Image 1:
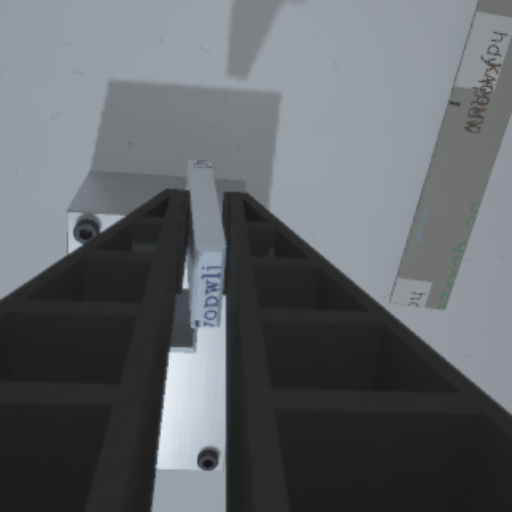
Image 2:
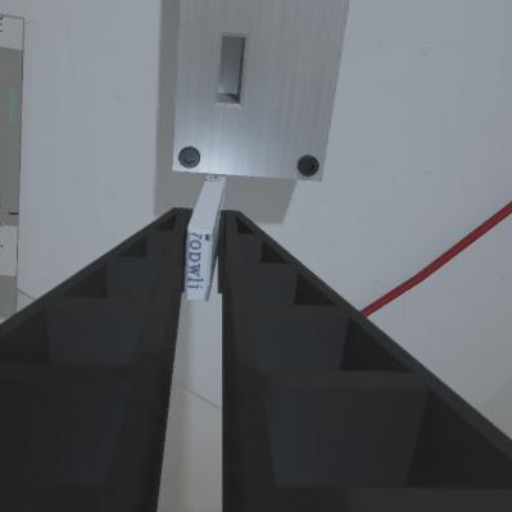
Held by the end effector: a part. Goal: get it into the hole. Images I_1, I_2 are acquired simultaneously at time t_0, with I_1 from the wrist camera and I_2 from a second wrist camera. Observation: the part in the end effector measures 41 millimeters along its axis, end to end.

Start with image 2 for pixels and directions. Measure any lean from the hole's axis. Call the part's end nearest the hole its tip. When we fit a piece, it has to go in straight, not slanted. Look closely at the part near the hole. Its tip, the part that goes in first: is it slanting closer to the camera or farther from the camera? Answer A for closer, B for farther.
B
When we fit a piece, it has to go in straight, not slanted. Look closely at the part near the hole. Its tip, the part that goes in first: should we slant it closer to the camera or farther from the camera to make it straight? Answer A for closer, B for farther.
A
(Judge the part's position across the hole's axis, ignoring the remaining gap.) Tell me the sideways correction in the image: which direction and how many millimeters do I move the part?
Right, 6.6 mm
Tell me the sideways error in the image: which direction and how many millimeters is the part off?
Left, 6.6 mm
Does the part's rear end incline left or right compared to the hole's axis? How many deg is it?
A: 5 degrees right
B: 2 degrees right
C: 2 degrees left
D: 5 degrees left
D
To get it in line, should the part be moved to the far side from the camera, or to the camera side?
To the camera side, 41.4 mm.
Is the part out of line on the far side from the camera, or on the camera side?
On the far side from the camera, 41.4 mm.
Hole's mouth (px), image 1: [182, 321]
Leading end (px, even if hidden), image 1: [197, 192]
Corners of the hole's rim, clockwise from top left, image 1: [172, 291], [196, 292], [192, 350], [168, 349]
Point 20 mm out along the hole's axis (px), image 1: [177, 372]
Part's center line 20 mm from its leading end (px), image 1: [201, 233]
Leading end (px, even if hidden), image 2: [214, 203]
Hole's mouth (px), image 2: [231, 71]
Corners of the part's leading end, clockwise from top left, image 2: [209, 177], [223, 178], [219, 228], [206, 227]
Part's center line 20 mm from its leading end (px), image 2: [207, 229]
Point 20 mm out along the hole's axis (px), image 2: [233, 80]
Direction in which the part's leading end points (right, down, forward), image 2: [0.05, -0.26, 0.96]
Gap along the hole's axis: 2.6 mm
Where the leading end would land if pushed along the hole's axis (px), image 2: [215, 200]
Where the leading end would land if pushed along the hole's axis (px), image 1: [197, 188]
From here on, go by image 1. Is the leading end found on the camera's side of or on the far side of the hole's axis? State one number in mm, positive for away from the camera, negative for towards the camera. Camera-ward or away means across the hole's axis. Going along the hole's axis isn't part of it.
-41.9
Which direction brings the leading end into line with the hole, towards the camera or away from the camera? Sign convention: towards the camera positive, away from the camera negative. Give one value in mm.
-41.9
